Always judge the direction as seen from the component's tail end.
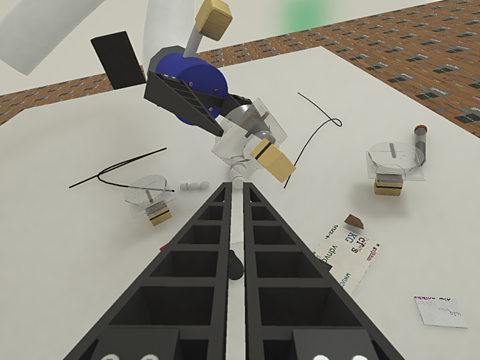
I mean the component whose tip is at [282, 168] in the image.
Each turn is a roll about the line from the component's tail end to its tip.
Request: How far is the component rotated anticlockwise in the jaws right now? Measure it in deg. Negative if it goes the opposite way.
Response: 27
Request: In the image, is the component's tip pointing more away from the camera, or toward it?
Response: Toward
